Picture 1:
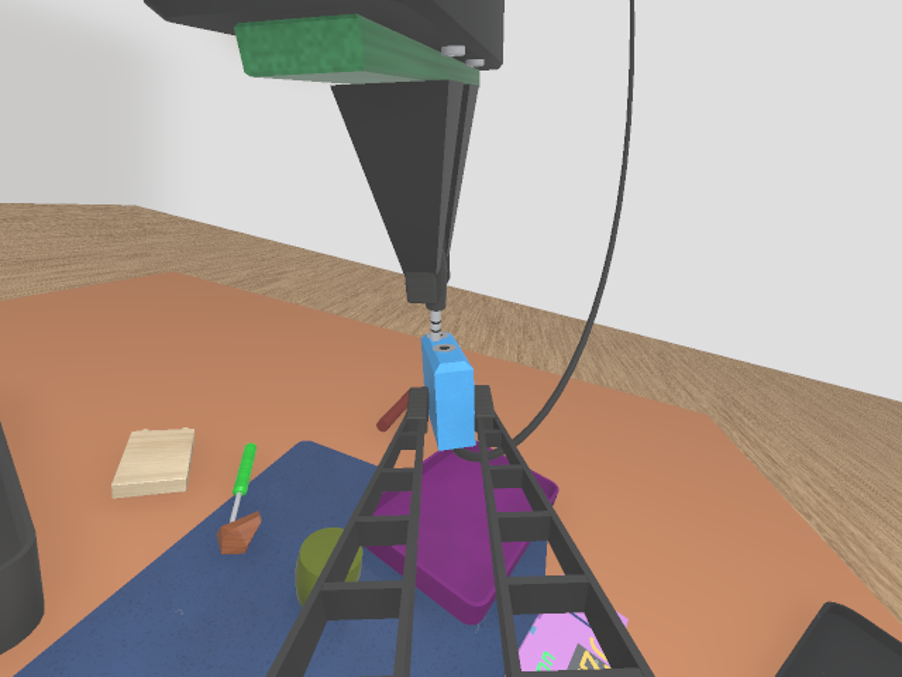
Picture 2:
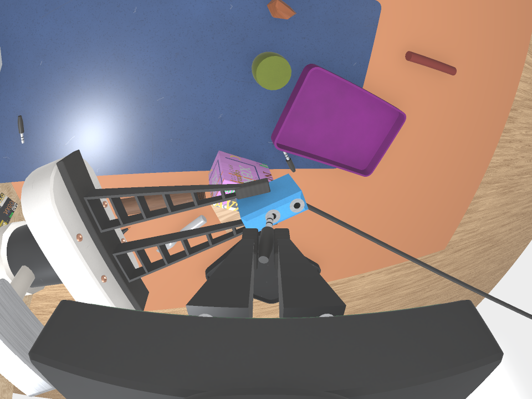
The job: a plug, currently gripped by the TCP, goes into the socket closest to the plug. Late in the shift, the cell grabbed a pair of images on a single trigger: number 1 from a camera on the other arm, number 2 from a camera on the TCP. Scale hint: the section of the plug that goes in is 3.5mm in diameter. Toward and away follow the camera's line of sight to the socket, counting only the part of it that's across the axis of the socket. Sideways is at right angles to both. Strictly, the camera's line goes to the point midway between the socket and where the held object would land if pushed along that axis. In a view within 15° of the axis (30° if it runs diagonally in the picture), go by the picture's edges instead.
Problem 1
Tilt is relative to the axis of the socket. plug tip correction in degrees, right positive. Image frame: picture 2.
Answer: -18
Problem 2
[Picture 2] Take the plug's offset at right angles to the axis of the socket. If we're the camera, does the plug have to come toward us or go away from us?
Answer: away from us
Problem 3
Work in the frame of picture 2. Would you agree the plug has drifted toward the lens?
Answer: Yes
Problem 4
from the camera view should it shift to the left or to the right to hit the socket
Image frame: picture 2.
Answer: to the right
